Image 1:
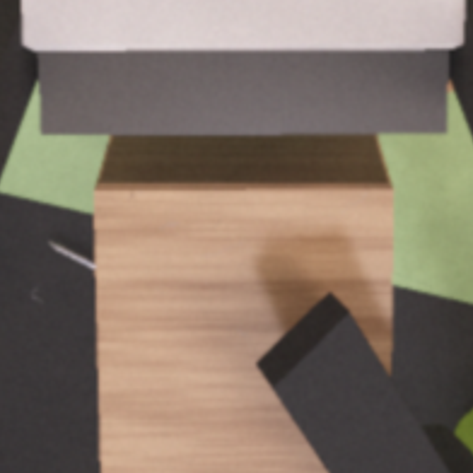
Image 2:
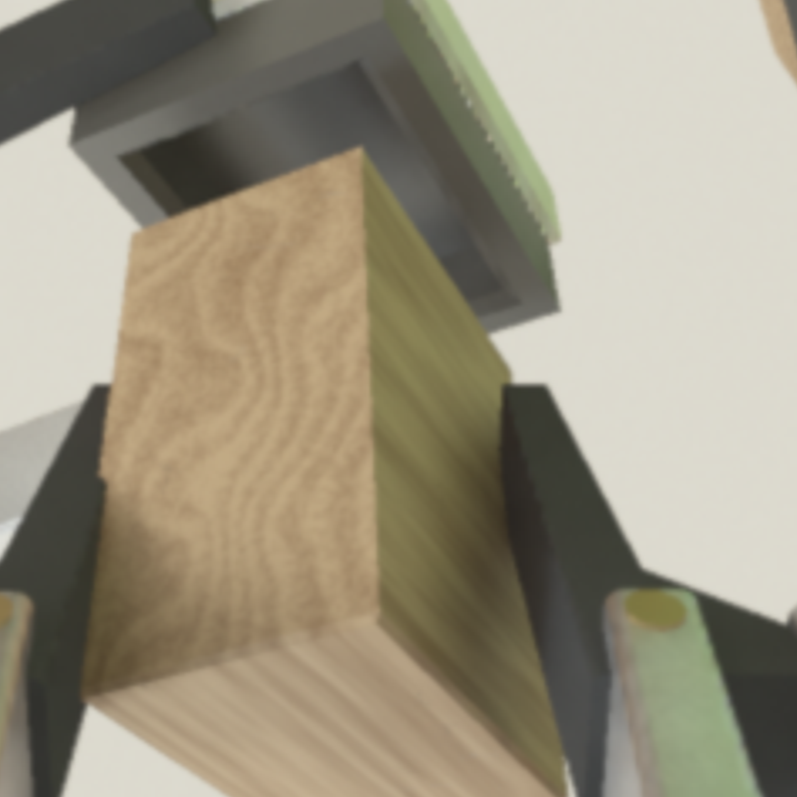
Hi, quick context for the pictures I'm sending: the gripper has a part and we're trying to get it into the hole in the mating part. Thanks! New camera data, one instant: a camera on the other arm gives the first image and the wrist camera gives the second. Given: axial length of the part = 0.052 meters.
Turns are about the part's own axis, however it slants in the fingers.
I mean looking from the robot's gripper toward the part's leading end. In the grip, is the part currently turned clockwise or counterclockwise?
Counterclockwise

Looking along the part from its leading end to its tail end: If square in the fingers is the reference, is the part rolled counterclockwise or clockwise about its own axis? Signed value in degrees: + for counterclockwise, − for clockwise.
-27
